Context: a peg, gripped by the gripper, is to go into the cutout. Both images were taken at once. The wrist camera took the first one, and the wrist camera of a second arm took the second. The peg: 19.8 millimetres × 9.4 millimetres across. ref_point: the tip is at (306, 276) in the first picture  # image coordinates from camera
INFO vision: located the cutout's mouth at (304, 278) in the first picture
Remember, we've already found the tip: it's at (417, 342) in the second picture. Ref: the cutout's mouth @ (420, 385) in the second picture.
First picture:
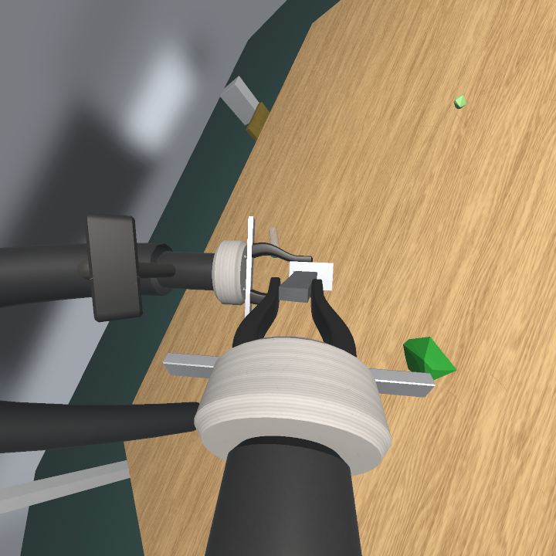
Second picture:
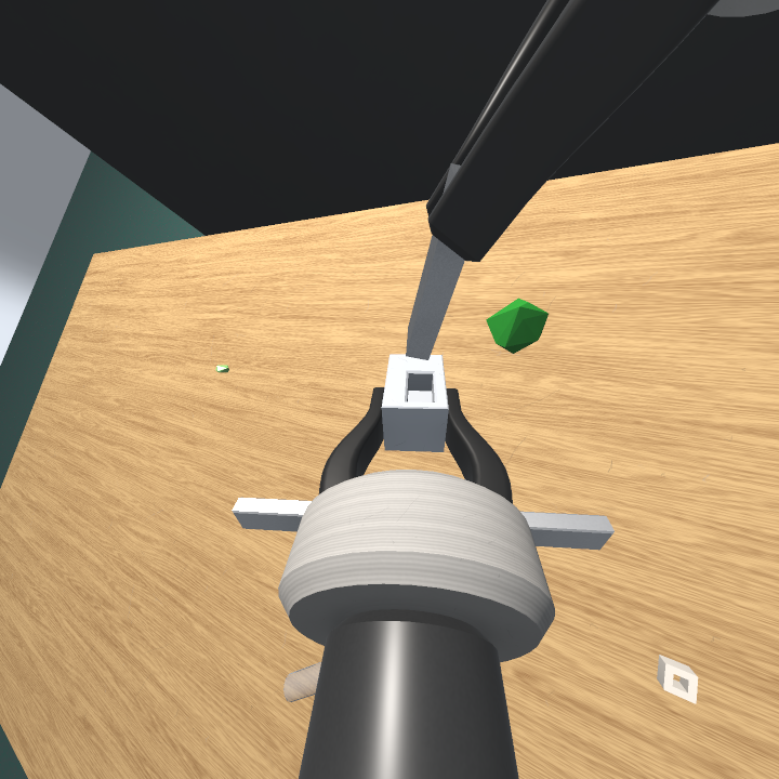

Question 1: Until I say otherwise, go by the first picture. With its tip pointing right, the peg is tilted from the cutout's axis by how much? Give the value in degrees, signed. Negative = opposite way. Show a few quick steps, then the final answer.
Tip at (306, 276)
50 mm back along its center line: (295, 291)
If it were straight, that would be at (309, 276)
The difference has a component of 14.1 px left
At about 1.45 px/mm, that's 14.1 / 1.45 = 9.7 mm
Its tail end leans asin(9.7 / 50) = 11° that way, so its tip points right
Final answer: 11

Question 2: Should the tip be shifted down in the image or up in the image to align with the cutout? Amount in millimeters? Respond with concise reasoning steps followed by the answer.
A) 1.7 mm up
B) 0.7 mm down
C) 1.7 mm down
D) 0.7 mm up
Tip at (306, 276), cutout at (304, 278)
Gap along the axis ≈ 21.8 mm
Pushed straight in, it lands at (305, 276)
Its miss has a component of 1.7 px up in the image
Scale that way ≈ 0.98 px/mm
Offset = 1.7 / 0.98 = 1.7 mm
Final answer: C

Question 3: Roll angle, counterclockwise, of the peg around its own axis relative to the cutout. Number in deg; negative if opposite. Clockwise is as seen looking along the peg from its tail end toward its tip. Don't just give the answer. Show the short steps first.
Across its tip, its midline runs from (295, 275) to (317, 277)
Matched to the cutout, that would run from (295, 275) to (317, 277)
So it's rolled about 0°
Final answer: 0

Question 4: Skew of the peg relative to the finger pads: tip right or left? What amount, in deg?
right, 11°

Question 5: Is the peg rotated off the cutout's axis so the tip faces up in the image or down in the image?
up

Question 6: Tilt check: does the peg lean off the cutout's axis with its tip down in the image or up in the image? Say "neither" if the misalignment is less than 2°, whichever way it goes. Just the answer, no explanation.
up
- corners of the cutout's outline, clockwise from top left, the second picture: (408, 371), (433, 372), (434, 401), (406, 400)
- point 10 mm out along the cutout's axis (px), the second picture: (421, 367)
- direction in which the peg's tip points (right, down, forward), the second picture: [-0.16, 0.63, 0.76]
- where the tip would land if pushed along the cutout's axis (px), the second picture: (416, 384)
